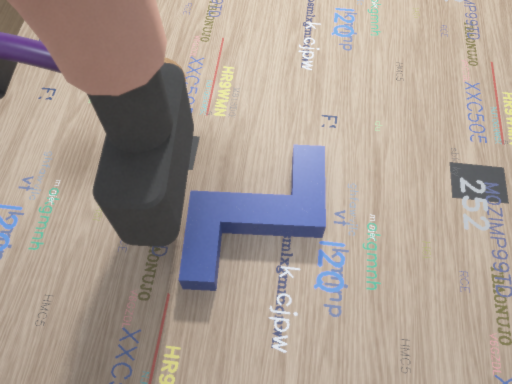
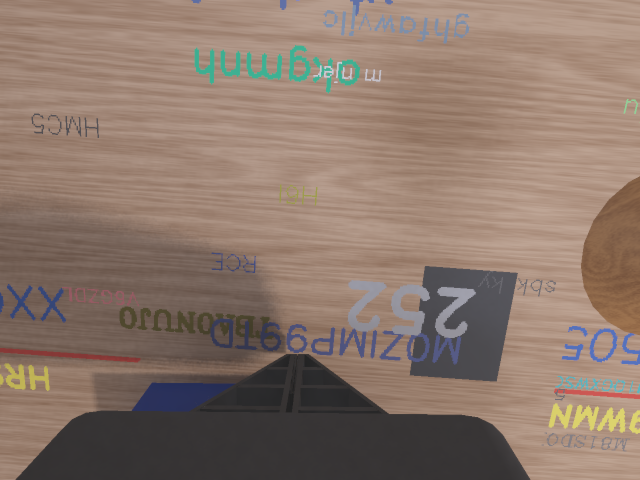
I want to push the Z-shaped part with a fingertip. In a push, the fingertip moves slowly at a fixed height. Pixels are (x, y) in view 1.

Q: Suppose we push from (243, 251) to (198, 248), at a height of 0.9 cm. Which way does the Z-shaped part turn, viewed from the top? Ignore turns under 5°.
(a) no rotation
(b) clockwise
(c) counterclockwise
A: b
